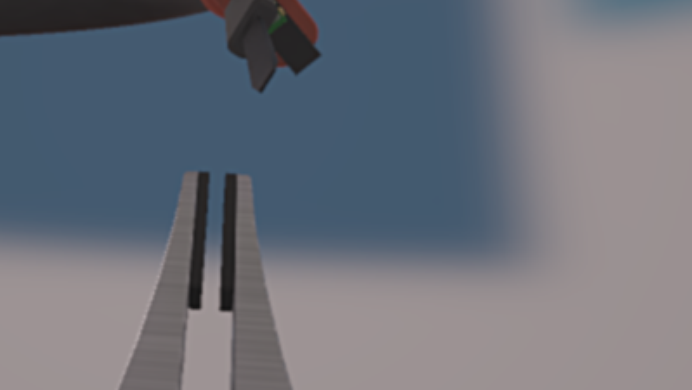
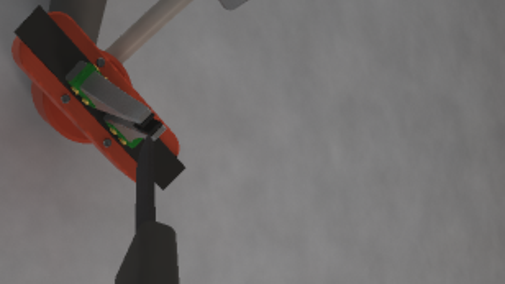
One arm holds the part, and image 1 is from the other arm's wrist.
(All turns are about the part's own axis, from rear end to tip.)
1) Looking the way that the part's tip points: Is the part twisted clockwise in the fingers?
Yes
